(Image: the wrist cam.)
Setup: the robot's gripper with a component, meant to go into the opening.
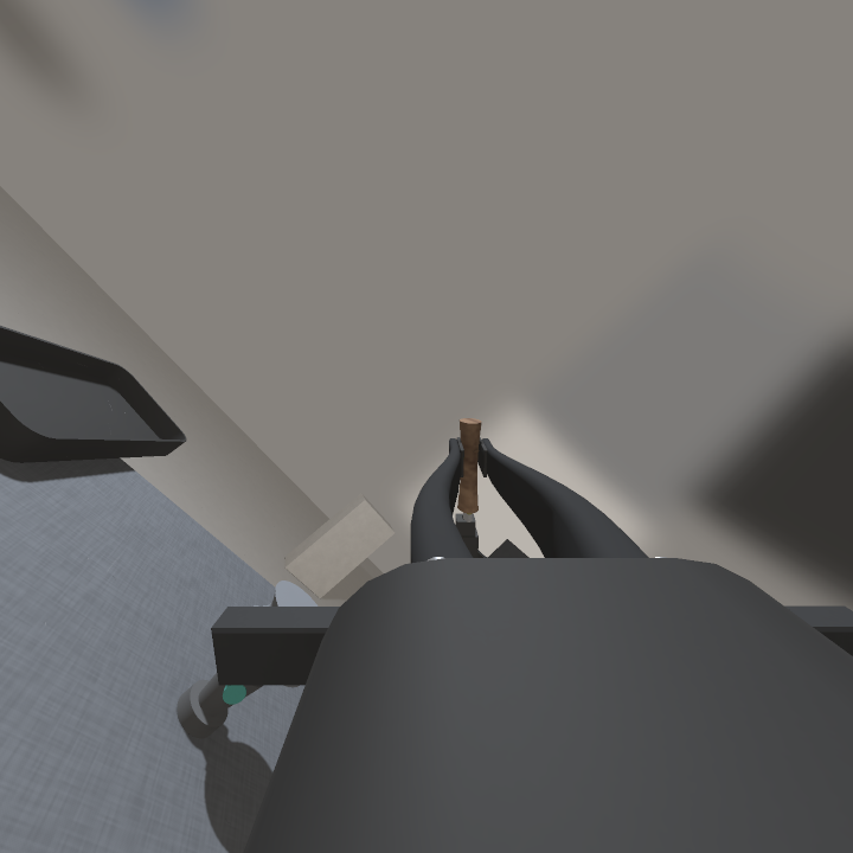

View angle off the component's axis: 62°
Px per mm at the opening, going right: 1.9
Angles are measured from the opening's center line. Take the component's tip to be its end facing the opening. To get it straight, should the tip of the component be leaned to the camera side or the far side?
Lean it 6° to the camera side.
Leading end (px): [467, 520]
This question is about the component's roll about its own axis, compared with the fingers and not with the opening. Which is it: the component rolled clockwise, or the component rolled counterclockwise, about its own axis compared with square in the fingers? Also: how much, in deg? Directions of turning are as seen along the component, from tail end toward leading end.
Unclear from this view: probably between 1° clockwise and 55° counterclockwise. I'd look again from closer, or from another side.
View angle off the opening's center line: 69°
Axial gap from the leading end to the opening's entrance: 2.1 mm
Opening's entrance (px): [465, 517]
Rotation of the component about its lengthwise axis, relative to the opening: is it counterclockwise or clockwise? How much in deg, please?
Hard to tell from this view: probably between 17° clockwise and 40° counterclockwise. A closer look or another angle would help.
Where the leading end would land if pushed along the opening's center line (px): [467, 524]
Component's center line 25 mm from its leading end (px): [468, 472]
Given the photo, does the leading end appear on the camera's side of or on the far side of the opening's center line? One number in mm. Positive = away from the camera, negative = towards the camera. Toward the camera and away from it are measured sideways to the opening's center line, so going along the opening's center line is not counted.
-8.8
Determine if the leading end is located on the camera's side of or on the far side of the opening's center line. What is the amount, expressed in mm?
8.8 mm to the camera's side
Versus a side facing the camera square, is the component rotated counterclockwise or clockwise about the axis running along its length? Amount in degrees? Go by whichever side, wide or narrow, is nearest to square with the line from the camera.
Hard to tell from this view: somewhere between 3° counterclockwise and 60° counterclockwise. I'd look again from closer, or from another side.
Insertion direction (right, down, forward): [0.00, 0.99, 0.15]
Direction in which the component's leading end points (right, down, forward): [0.00, 0.97, 0.25]
